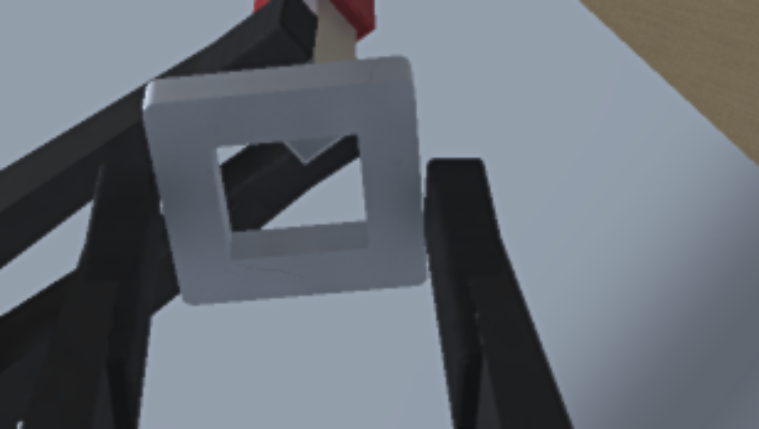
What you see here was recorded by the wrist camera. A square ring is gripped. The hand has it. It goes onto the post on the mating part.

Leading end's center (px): [291, 172]
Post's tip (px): [308, 124]
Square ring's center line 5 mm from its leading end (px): [291, 197]
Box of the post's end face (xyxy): [266, 87, 351, 161]
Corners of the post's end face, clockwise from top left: [266, 121], [312, 87], [351, 128], [305, 161]
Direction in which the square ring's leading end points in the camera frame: [0.00, -0.56, 0.83]
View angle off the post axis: 29°
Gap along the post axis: 9 mm
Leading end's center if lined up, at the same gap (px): [307, 161]
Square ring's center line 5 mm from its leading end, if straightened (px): [289, 194]
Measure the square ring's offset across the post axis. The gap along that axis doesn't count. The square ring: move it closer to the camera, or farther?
Closer
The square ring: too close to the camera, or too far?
Too far
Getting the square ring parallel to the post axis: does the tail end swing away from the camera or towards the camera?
Towards
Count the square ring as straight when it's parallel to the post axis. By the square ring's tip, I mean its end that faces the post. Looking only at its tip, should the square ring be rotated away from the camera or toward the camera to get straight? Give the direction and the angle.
Away from the camera, 6°
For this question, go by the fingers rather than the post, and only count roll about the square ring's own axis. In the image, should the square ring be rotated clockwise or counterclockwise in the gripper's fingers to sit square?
clockwise
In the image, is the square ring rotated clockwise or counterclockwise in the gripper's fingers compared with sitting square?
counterclockwise
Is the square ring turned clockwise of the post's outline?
Yes.
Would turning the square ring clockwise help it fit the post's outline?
No.
